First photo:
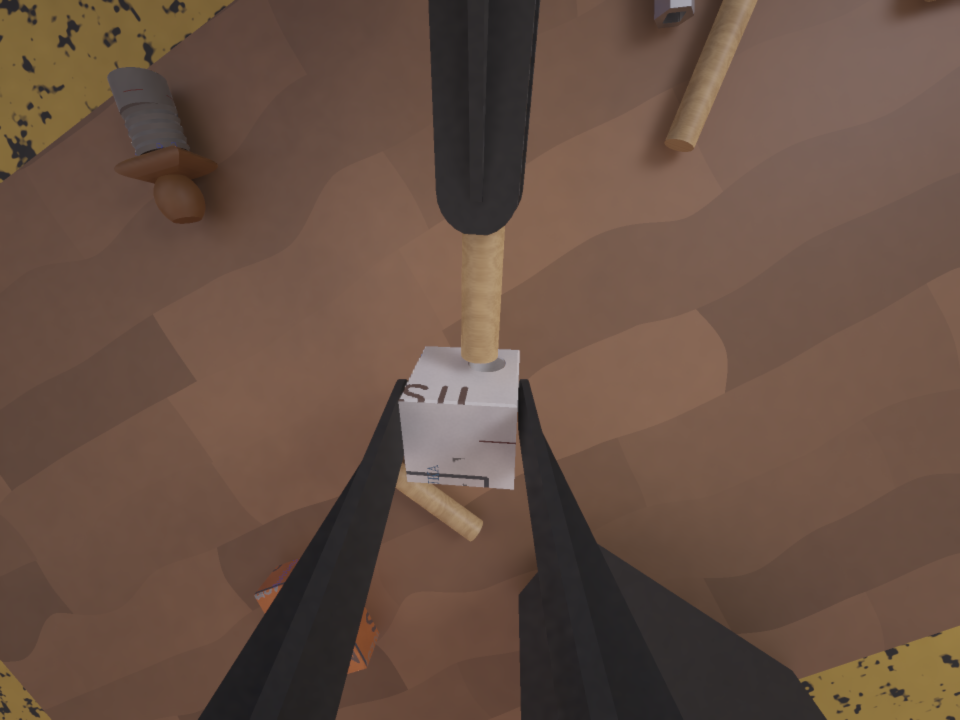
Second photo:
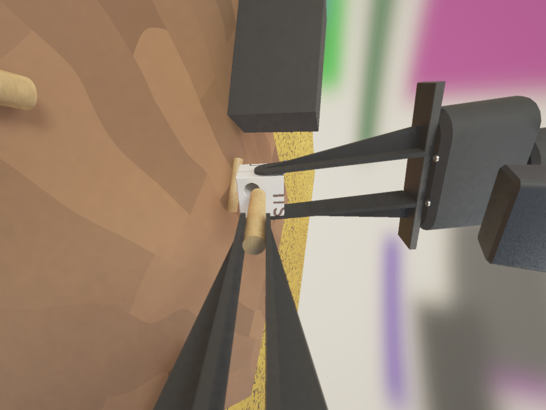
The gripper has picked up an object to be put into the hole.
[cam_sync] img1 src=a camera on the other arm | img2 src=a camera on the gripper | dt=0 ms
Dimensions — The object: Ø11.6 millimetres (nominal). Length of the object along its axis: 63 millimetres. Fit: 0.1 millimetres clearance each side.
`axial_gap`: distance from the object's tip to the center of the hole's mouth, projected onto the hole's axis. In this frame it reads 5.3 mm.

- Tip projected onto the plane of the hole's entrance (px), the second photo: (258, 192)
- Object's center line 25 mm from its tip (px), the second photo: (256, 211)
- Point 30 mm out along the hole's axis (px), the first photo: (487, 274)
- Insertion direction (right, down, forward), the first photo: [0.01, 0.88, 0.47]
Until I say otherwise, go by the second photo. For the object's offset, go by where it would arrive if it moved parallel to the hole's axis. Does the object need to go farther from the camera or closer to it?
Closer to the camera, by 1.2 mm.
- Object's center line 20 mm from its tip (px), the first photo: (481, 294)
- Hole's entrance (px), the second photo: (251, 190)
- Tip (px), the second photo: (258, 195)
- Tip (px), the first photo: (479, 354)
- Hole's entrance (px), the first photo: (487, 362)
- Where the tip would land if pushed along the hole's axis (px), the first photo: (479, 369)
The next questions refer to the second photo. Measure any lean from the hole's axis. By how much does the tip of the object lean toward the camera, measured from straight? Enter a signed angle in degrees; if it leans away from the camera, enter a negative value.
-2°
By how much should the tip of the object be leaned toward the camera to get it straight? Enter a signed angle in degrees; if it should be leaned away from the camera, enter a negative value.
2°
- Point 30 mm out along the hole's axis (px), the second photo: (249, 209)
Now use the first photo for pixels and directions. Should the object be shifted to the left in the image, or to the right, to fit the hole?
It should be shifted to the right.
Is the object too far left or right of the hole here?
left
